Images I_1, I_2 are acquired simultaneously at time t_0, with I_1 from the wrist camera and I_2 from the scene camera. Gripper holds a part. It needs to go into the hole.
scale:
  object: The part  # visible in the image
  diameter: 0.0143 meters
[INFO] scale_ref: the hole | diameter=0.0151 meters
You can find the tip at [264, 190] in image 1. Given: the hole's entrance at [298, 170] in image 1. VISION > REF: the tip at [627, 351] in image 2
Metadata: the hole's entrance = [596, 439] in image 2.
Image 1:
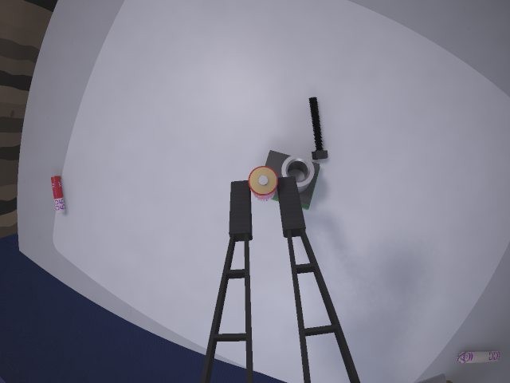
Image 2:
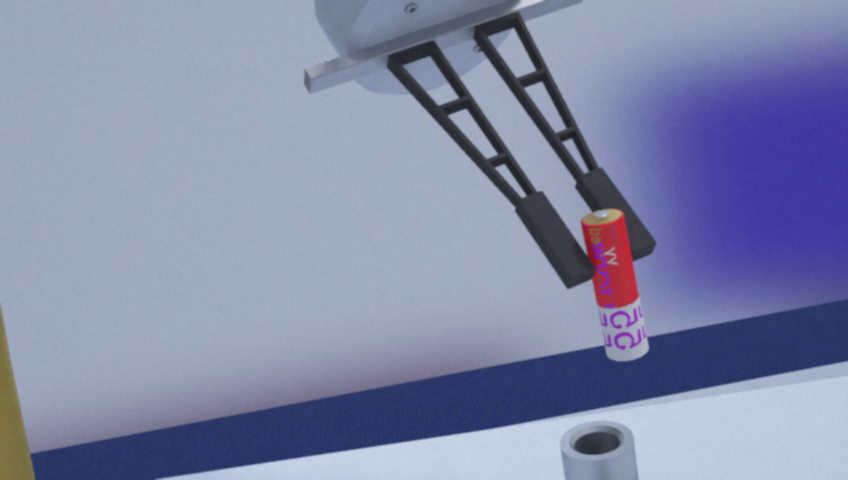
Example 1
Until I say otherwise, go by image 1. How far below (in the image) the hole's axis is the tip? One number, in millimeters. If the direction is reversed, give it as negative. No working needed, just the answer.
17.3
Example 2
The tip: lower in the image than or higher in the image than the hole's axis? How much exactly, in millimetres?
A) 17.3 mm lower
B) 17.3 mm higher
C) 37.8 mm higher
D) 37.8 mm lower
A
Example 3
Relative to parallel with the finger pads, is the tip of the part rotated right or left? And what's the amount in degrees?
0°
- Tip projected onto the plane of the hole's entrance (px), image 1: [265, 194]
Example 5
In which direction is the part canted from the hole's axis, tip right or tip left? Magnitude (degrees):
Left, 3°
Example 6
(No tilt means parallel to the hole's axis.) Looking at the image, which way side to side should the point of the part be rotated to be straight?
Right
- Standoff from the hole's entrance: 17.2 mm
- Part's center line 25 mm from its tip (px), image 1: [263, 186]
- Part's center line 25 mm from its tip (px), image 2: [615, 285]
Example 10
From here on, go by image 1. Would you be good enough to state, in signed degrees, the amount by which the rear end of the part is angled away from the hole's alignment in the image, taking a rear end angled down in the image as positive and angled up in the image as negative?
+3°
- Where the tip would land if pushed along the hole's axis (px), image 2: [632, 395]
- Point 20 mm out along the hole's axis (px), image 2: [589, 386]
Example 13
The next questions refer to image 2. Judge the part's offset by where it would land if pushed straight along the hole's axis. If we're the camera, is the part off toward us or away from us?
away from us
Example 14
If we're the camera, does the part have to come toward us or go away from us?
toward us
